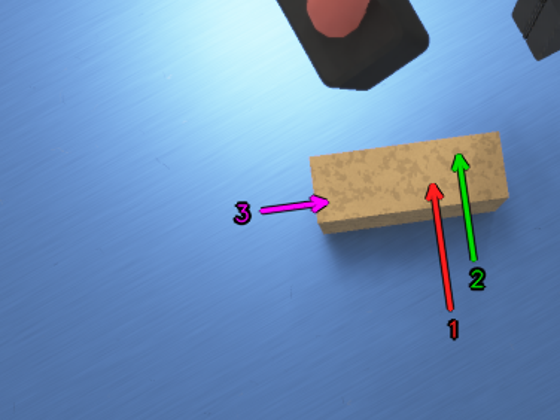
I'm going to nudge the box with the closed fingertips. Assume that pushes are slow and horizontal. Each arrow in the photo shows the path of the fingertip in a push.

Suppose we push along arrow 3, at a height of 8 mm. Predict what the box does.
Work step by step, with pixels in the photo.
The push goes from (262, 210) to (325, 202).
In the photo, it goes mostly right.
The center of mass is at (406, 185). Projected to the push's height, it's at (405, 190).
The push's line passes through the center of mass.
Pushing right, through the center of mass, slides it with almost no turn.
Answer: It slides along with almost no turn.
